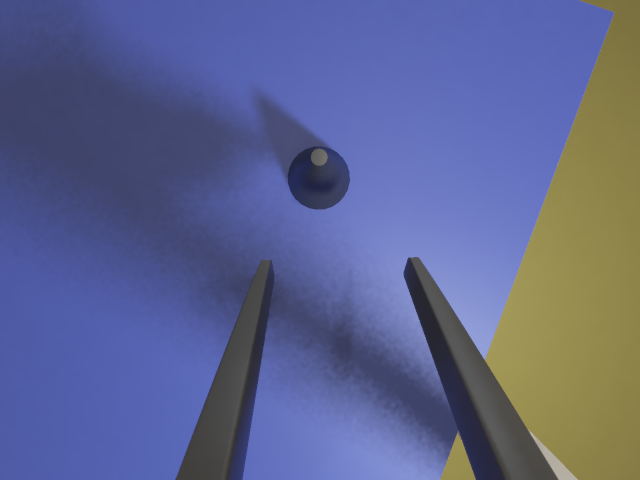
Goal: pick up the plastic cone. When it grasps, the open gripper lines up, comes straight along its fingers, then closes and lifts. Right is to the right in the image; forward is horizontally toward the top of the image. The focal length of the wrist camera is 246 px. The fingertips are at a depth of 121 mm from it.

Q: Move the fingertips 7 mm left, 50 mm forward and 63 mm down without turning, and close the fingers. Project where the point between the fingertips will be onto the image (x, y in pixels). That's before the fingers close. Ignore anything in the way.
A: (322, 181)

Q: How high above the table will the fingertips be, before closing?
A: 31 mm

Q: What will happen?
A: It's held firmly, and lifts cleanly.

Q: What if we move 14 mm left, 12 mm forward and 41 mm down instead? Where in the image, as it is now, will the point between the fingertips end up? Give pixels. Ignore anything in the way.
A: (312, 235)

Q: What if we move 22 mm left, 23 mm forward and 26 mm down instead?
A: (297, 219)
